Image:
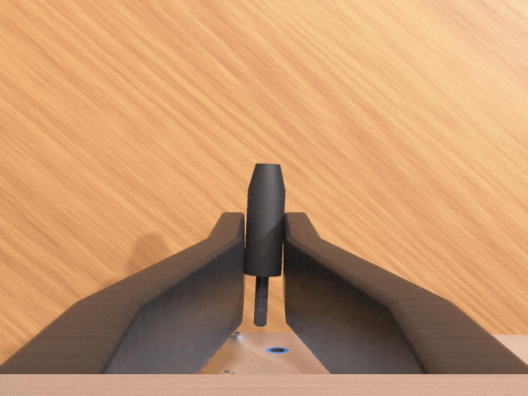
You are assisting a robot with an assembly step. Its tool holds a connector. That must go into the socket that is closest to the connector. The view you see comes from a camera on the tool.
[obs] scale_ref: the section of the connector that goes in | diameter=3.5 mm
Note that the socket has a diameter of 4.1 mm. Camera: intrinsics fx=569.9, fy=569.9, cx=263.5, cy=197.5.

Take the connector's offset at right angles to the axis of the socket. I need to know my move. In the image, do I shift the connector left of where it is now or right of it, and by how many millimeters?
Right of it, 4.7 mm
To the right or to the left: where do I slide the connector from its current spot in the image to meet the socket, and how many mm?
To the right, 4.7 mm
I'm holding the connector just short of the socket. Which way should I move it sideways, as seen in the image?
Right.
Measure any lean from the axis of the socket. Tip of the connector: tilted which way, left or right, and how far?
2.6° to the left
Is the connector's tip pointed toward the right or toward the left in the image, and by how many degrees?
Toward the left, 2.6°
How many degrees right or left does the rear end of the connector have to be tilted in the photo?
2.6° left.
